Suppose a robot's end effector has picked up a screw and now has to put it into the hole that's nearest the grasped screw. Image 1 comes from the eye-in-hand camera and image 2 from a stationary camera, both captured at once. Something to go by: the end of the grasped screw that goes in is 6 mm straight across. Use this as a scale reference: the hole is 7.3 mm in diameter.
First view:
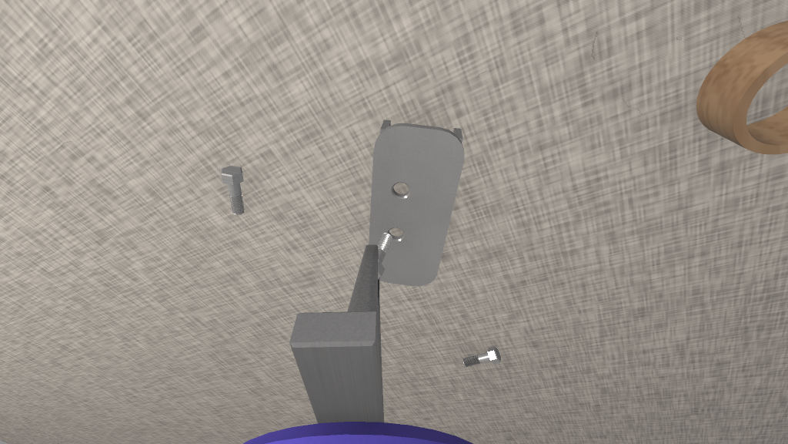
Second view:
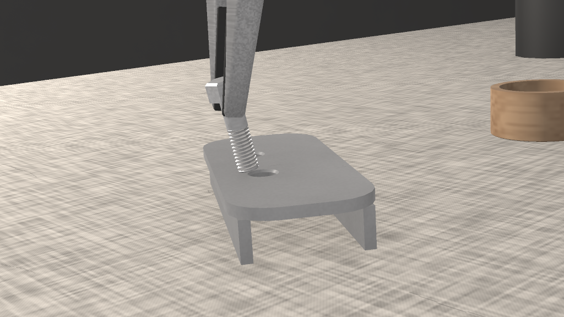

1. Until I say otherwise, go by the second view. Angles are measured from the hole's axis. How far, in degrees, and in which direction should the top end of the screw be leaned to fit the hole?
11° to the right
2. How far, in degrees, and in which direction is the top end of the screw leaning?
11° to the left
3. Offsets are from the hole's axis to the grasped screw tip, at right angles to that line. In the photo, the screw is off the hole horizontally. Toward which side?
The left side
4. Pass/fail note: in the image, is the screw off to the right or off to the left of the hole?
Off to the left
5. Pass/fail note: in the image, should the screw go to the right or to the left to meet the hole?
To the right
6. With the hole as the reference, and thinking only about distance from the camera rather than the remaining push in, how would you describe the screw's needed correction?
Further from the camera
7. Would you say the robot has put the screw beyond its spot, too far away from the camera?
No
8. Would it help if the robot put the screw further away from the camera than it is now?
Yes
